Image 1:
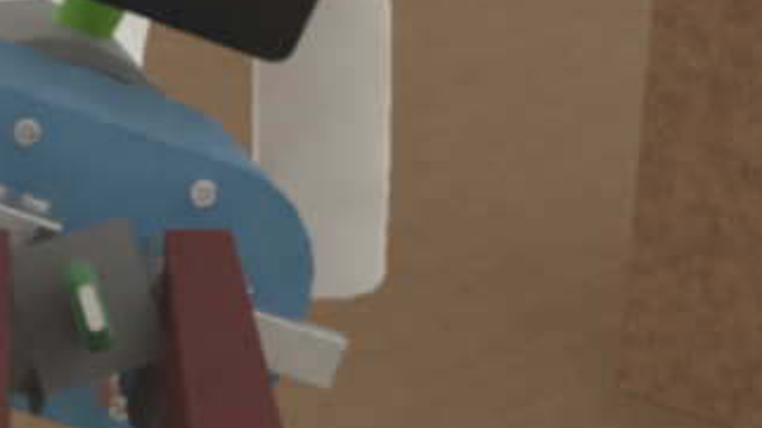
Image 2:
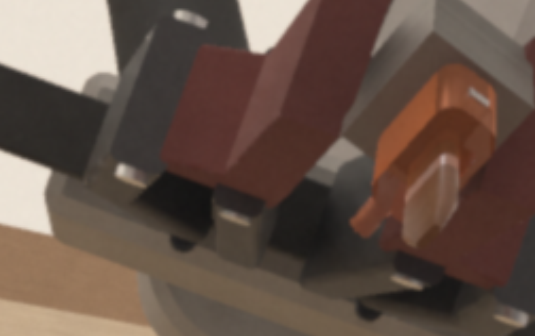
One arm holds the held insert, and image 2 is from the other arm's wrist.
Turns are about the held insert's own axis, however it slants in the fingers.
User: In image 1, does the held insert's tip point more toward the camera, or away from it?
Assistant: away

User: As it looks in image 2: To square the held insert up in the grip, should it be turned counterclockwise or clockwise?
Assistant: counterclockwise

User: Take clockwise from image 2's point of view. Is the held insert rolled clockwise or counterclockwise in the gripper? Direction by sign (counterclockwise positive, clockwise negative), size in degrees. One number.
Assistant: -17.2

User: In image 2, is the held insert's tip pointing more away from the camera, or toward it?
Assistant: toward

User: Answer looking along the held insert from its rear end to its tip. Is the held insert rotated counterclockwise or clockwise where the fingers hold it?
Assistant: counterclockwise

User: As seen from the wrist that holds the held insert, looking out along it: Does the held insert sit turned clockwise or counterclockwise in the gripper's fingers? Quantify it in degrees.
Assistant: 17.2° counterclockwise
